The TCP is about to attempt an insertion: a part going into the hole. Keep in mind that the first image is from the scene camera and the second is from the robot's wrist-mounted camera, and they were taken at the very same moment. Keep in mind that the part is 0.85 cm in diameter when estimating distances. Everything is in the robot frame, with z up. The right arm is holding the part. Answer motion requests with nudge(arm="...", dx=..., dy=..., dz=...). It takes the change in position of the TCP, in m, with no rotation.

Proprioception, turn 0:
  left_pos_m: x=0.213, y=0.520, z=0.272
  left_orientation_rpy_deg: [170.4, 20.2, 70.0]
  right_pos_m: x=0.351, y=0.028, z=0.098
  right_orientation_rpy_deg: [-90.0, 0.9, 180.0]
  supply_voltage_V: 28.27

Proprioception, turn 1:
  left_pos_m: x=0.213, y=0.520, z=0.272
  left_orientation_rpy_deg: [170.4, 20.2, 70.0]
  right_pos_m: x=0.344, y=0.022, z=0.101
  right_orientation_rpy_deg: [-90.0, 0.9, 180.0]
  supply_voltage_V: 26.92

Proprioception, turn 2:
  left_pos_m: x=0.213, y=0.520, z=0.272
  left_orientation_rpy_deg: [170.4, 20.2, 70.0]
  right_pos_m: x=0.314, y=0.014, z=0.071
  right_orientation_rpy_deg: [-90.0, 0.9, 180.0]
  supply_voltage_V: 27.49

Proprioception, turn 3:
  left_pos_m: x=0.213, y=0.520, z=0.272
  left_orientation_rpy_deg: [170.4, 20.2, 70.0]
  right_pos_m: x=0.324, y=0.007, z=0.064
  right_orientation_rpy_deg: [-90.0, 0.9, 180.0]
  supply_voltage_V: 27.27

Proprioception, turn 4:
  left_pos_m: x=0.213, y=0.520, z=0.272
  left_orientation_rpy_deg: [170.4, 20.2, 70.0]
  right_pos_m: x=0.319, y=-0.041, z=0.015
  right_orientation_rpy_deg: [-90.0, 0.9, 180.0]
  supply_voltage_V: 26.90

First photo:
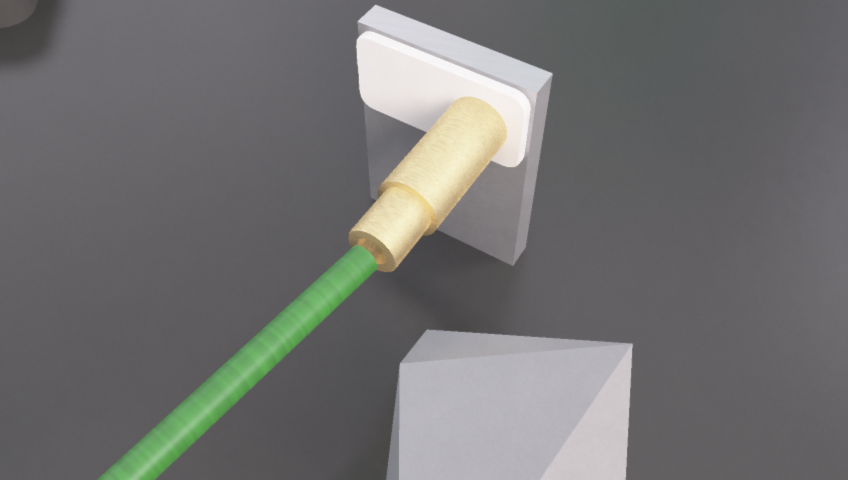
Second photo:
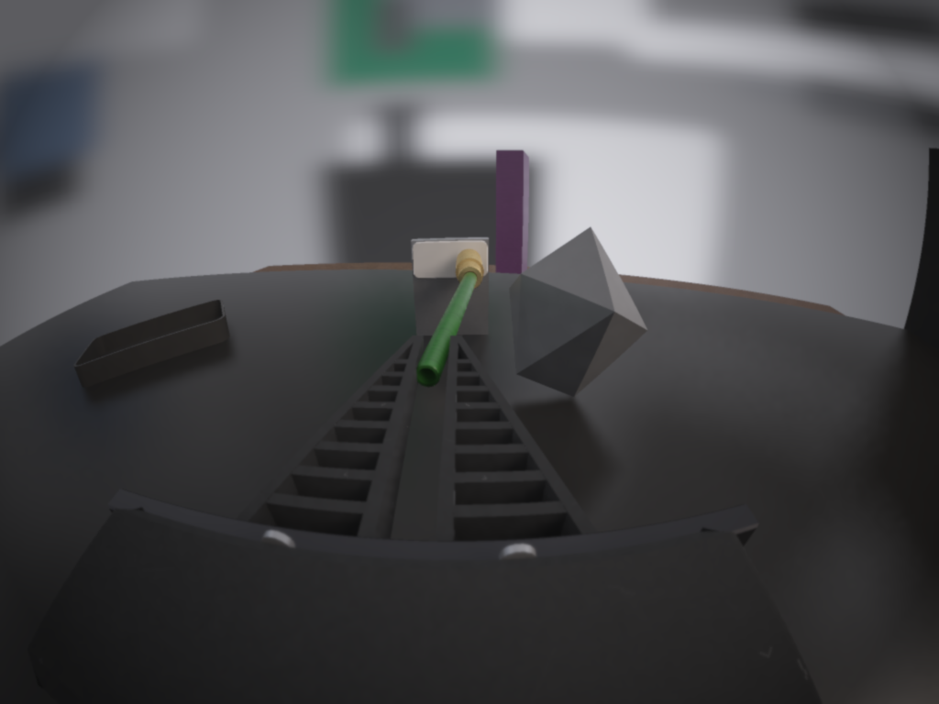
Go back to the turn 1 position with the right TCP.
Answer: nudge(arm="right", dx=0.025, dy=0.063, dz=0.086)

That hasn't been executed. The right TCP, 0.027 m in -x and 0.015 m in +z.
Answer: nudge(arm="right", dx=-0.027, dy=0.000, dz=0.015)
